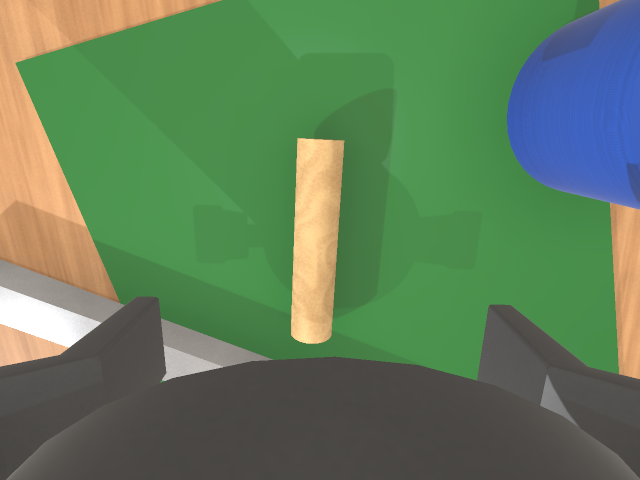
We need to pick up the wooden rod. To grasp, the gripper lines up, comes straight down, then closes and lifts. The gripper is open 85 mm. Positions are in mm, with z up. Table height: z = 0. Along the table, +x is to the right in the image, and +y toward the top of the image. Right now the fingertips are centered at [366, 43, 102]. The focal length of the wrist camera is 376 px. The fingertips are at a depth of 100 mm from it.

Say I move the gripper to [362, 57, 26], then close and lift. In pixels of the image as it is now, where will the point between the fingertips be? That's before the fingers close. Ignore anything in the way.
[314, 223]

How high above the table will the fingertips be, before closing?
26 mm

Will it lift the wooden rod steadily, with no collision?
No.

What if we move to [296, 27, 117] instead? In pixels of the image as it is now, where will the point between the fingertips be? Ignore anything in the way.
[28, 432]

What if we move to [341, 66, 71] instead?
[245, 226]

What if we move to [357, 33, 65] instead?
[299, 311]

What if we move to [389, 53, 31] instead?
[375, 235]

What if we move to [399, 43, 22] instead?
[393, 251]

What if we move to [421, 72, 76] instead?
[500, 213]
